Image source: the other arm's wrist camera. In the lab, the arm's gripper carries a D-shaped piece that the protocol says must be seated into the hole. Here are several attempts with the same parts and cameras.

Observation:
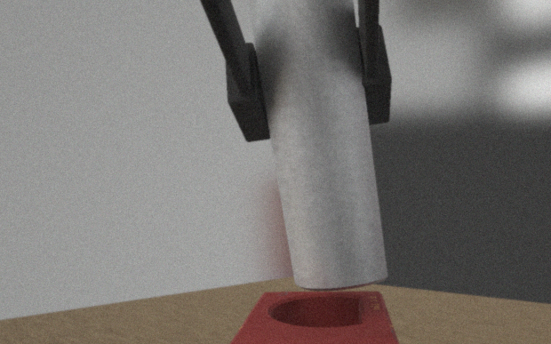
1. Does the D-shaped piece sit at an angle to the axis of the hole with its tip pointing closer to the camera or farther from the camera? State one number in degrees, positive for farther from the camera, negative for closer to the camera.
0

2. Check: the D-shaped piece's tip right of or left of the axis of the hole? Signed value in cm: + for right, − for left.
0.6

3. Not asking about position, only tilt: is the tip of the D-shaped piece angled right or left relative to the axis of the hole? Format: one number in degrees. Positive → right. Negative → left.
8

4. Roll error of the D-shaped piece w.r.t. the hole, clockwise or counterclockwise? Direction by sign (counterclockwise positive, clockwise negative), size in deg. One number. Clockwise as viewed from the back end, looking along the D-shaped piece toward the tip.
11

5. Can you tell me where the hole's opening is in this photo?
(327, 308)

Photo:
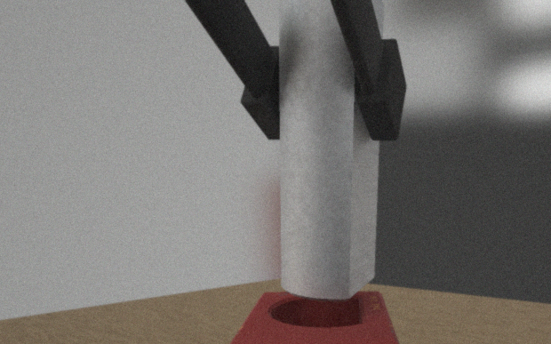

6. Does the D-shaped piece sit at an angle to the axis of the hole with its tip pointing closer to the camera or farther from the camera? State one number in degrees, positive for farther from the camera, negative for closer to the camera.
1

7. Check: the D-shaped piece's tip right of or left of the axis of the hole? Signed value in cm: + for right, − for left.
0.2

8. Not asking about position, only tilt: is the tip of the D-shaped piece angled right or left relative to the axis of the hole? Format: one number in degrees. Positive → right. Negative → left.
-1

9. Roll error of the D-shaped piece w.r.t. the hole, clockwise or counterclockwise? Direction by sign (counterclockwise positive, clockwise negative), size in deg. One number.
-19

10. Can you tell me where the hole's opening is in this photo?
(327, 308)

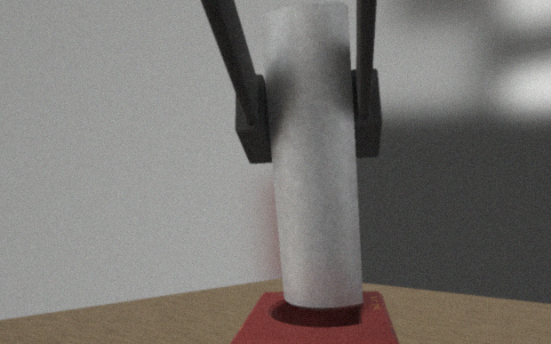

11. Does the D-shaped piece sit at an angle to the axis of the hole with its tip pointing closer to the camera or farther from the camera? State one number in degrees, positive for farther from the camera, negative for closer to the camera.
1

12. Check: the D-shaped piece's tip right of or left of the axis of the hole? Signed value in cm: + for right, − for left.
0.2

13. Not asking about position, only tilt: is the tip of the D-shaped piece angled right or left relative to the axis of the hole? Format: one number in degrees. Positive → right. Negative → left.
3

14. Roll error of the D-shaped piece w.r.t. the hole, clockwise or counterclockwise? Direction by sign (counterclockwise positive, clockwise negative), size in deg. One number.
0

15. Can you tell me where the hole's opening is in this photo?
(327, 308)
